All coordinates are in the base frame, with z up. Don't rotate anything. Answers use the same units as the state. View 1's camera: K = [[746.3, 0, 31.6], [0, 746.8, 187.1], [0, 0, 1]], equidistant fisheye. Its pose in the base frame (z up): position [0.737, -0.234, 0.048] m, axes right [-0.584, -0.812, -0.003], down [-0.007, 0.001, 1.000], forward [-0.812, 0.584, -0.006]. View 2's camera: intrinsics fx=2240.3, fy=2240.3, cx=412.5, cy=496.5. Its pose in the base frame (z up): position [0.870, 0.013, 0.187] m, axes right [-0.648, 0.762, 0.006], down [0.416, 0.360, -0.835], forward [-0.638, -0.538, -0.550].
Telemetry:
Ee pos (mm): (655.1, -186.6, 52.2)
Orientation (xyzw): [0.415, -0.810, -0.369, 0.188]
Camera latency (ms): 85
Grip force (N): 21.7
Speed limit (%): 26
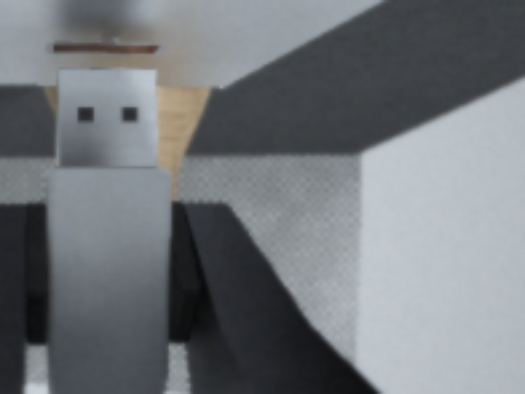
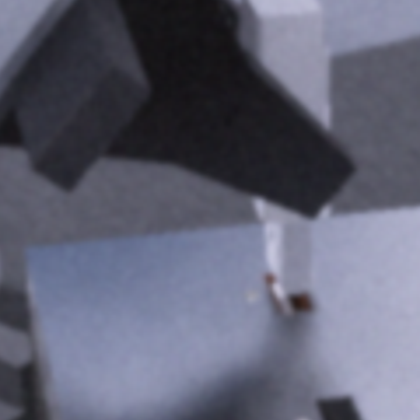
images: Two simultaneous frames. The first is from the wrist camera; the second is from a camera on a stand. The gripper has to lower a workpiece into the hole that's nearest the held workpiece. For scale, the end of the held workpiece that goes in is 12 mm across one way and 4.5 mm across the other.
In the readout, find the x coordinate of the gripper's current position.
655.1 mm
